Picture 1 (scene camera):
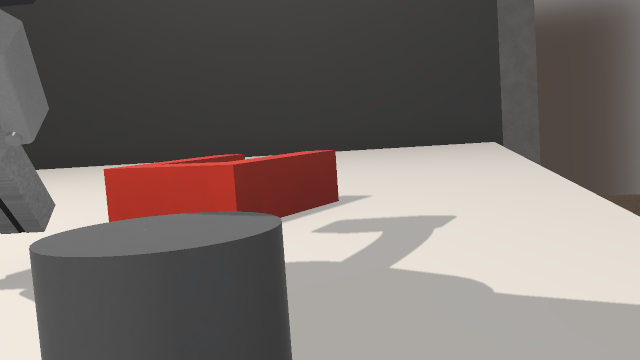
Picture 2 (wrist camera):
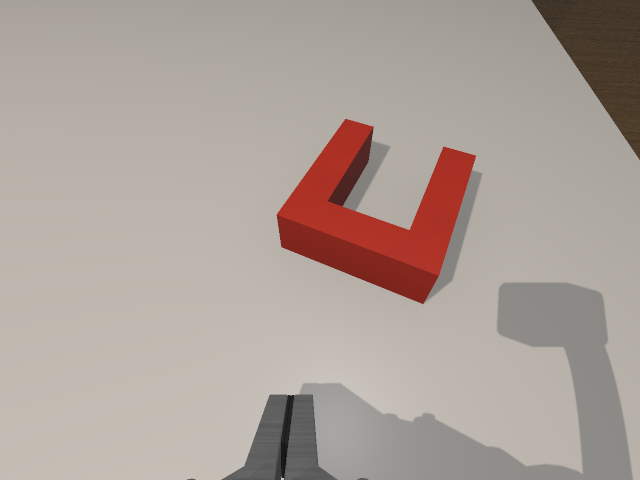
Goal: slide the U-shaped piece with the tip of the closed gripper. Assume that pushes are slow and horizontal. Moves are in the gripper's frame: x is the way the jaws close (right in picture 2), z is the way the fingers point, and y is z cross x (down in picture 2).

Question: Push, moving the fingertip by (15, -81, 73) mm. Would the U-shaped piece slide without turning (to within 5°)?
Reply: No

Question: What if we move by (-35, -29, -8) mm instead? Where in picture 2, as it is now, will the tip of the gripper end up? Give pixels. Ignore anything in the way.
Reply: (187, 345)

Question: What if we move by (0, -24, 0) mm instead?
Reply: (290, 350)

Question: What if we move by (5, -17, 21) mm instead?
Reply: (305, 343)
